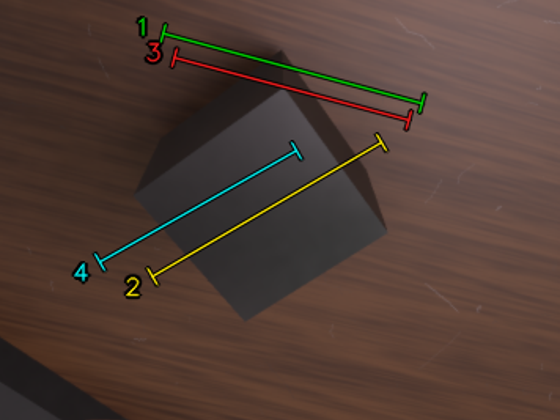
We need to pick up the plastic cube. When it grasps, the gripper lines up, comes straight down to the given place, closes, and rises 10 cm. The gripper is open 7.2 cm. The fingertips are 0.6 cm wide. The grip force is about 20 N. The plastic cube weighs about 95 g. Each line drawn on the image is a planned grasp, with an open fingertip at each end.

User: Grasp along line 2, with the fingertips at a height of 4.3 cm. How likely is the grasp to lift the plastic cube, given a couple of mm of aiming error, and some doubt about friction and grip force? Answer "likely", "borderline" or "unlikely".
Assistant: likely
